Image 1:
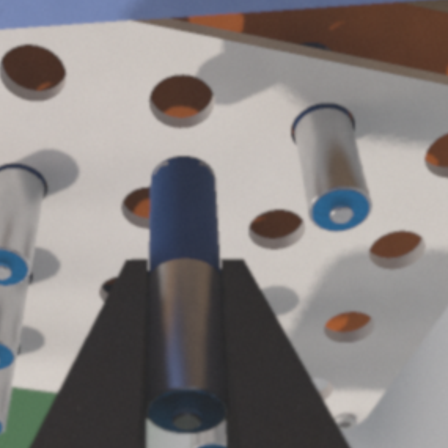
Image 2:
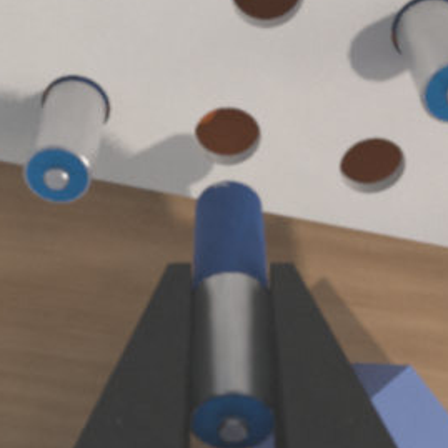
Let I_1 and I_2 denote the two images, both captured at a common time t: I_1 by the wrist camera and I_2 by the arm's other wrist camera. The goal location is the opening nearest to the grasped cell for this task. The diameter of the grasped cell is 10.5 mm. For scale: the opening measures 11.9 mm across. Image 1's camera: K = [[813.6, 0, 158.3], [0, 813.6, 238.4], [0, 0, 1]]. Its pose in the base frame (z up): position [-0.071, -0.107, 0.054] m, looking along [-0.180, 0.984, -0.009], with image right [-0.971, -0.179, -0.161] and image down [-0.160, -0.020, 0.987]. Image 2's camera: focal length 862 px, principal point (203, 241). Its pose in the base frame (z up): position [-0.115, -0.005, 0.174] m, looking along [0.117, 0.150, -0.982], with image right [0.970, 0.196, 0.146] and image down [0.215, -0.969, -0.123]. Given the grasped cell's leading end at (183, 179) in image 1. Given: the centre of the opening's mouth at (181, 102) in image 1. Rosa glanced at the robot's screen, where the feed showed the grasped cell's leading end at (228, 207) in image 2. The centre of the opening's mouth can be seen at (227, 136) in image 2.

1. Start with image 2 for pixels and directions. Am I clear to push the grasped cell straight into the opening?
Yes. It's lined up and straight, so slide it straight in.
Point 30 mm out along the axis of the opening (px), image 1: (183, 216)
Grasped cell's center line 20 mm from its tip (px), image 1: (184, 270)
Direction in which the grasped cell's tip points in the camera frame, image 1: [0.01, -0.71, 0.71]
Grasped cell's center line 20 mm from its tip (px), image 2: (230, 290)
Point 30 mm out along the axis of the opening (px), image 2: (229, 239)
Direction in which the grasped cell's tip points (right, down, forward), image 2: [0.01, -0.60, 0.80]
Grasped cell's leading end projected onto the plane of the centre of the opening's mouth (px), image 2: (227, 138)
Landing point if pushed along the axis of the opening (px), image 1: (181, 101)
